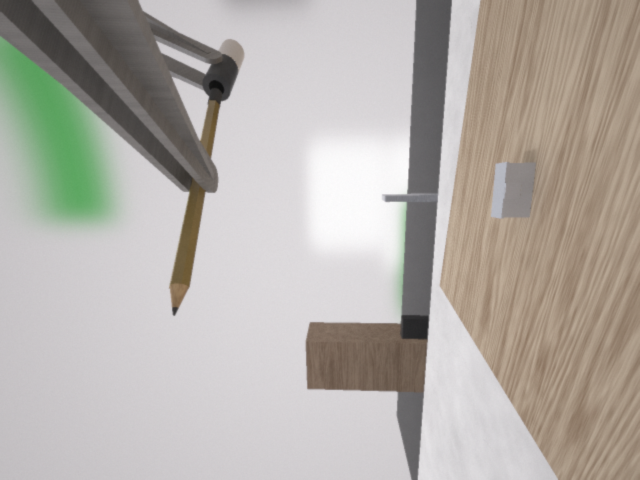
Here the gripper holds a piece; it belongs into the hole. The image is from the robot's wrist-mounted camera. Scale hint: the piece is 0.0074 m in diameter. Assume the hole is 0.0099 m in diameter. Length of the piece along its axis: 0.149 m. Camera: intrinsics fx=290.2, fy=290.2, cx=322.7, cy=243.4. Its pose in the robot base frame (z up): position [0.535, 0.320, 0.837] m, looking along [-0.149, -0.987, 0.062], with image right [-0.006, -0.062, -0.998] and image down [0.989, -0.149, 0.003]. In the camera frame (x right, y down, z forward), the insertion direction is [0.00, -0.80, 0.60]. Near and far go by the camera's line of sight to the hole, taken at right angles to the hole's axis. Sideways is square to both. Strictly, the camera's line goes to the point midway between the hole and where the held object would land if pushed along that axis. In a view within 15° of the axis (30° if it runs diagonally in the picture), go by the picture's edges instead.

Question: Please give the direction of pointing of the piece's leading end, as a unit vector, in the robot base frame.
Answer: [-0.88, -0.44, 0.15]
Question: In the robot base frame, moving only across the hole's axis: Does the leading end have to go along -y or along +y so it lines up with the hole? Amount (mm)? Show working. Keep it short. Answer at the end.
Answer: Move right ≈ -1.0 mm, along [0.28, -0.58, -0.77]
Move farther from the camera ≈ 1.2 mm, along [0.38, -0.66, 0.64]
y: -1.0 × -0.58 + 1.2 × -0.66 = -0.2 mm
So: 0.2 mm -y
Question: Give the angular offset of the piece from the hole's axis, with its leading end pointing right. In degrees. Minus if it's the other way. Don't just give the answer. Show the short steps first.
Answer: Leading end at (216, 93)
50 mm back along its center line: (207, 140)
If it were straight, that would be at (195, 138)
The difference has a component of 10.9 px right
At about 2.11 px/mm, that's 10.9 / 2.11 = 5.2 mm
Its tail end leans asin(5.2 / 50) = 6° that way, so its leading end points left
So: -6
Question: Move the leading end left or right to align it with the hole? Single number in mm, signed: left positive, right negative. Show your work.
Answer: Leading end at (216, 93), hole at (216, 88)
Gap along the axis ≈ 7.8 mm
Pushed straight in, it lands at (218, 87)
Its miss has a component of 1.7 px right
Scale that way ≈ 1.76 px/mm
Offset = 1.7 / 1.76 = 1.0 mm
So: 1.0
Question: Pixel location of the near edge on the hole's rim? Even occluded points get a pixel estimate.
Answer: (219, 81)
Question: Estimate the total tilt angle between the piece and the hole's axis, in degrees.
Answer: 7
